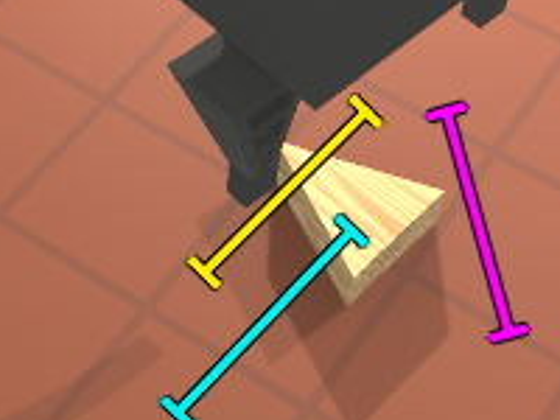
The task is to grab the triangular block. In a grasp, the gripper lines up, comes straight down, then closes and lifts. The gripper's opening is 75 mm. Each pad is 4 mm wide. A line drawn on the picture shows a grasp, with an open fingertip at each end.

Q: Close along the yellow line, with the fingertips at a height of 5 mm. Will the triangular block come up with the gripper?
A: Yes
